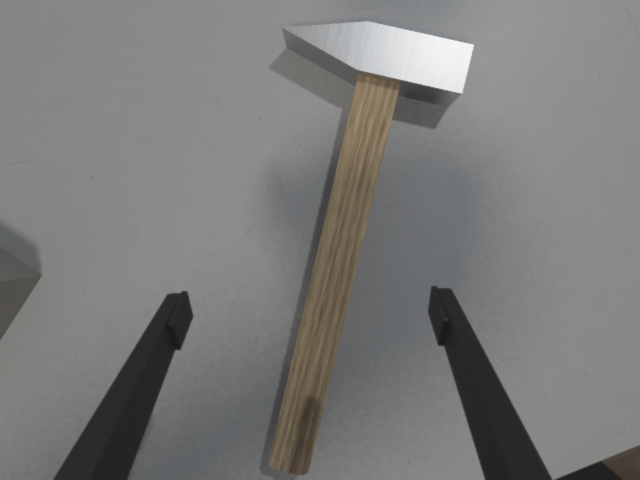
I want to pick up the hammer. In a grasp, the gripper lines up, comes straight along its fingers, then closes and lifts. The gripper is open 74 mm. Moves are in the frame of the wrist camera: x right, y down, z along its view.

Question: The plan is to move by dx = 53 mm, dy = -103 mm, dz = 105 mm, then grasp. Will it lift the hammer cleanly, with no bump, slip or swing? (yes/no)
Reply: yes

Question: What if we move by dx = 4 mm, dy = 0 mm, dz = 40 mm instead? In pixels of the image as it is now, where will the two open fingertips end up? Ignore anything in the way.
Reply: (229, 288) and (412, 285)

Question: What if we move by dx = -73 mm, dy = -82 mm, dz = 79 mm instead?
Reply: (92, 115) and (240, 110)
